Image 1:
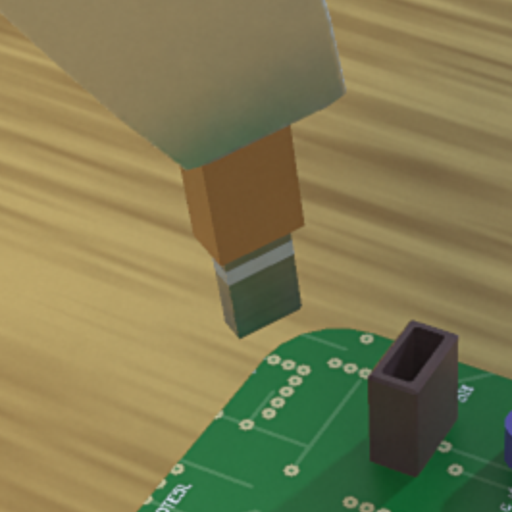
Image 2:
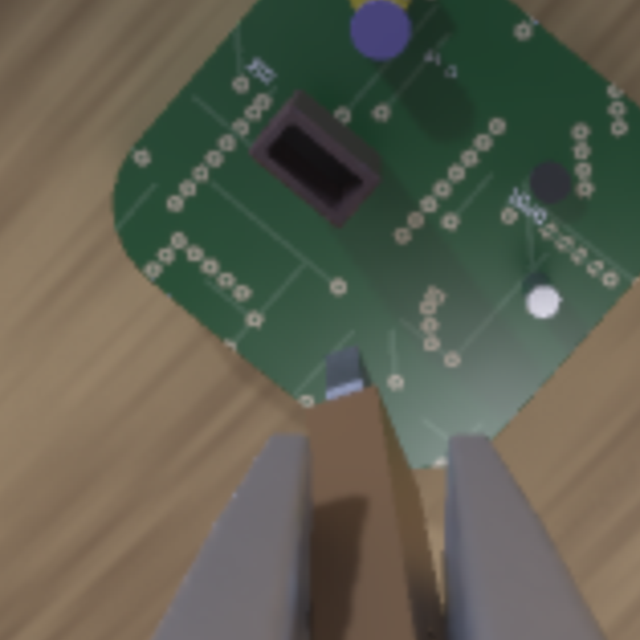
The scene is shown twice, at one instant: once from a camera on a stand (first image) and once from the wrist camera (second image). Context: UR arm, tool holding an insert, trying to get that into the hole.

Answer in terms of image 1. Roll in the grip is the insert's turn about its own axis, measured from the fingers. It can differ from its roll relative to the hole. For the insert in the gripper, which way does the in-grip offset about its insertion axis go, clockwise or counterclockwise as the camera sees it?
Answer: counterclockwise

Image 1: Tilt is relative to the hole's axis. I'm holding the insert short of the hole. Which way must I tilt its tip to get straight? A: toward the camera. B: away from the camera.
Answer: A

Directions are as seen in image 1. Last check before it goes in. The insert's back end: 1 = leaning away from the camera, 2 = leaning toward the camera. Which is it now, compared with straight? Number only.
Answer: 2

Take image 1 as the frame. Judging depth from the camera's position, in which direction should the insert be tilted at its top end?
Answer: Away from the camera's position

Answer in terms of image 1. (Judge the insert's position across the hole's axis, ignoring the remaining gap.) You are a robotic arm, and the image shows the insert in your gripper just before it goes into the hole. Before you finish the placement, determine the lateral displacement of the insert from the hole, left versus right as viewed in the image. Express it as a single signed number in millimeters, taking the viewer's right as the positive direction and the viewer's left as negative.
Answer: -17 mm

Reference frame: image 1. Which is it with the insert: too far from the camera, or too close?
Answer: Too close to the camera, 7 mm.

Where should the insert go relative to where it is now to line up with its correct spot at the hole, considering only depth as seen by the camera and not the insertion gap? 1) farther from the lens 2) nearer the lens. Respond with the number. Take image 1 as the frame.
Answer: 1

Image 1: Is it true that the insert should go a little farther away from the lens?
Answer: Yes

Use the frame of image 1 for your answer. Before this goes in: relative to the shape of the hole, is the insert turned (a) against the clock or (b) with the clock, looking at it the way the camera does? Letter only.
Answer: b

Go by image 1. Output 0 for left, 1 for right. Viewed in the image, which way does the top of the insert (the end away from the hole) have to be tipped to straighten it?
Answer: 1

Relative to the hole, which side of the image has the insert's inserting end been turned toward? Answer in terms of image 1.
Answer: Right
